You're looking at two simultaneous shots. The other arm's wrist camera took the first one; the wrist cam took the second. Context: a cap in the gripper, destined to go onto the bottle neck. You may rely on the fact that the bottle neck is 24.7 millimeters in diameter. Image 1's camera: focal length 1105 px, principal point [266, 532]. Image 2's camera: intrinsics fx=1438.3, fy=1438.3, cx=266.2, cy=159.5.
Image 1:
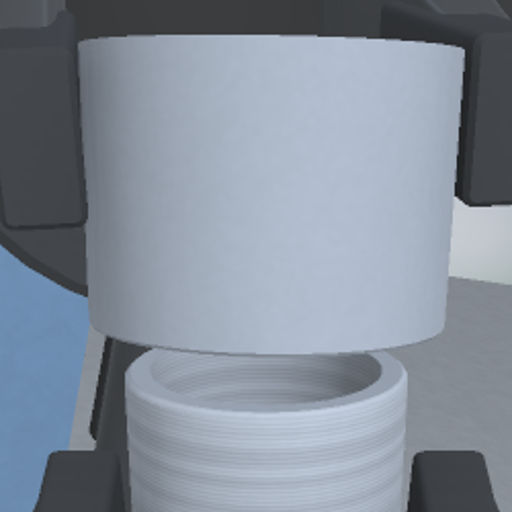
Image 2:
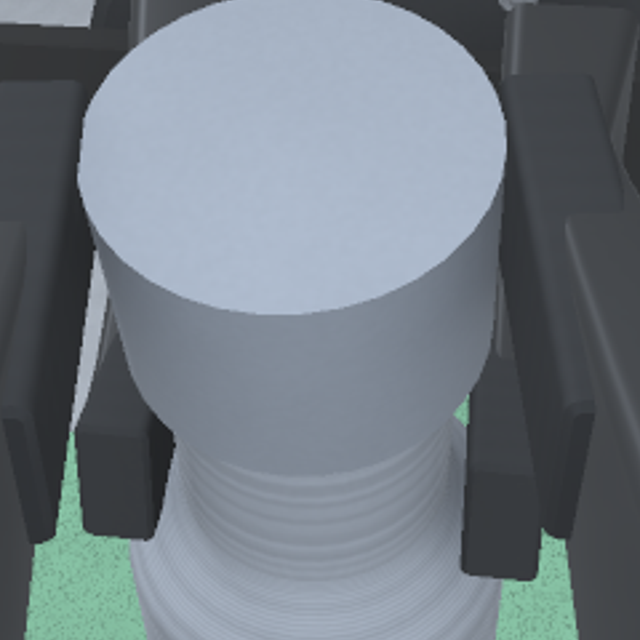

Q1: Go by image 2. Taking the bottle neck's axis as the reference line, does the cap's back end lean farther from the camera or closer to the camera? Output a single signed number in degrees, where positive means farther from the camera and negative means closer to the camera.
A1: -5

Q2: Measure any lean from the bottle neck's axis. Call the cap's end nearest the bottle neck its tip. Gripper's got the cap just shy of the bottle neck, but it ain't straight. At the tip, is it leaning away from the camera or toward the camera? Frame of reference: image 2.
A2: Away

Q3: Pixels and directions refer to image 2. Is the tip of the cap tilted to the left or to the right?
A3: The tip is tilted to the right.

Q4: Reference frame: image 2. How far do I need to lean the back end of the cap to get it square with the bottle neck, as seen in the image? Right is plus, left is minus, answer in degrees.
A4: 2°
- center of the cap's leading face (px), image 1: [266, 322]
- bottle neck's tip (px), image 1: [266, 367]
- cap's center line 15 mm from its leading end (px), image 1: [270, 136]
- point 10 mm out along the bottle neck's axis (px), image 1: [266, 251]
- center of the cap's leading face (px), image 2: [306, 311]
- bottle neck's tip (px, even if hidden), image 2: [308, 339]
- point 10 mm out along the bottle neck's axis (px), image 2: [305, 260]
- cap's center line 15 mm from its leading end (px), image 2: [295, 195]
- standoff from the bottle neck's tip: 4 mm
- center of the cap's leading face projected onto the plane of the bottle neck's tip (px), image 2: [307, 341]
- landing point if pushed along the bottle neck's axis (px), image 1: [266, 366]

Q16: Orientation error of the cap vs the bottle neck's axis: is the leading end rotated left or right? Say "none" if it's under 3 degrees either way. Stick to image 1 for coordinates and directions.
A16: none

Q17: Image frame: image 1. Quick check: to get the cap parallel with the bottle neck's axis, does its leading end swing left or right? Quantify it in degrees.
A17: 1 degree right
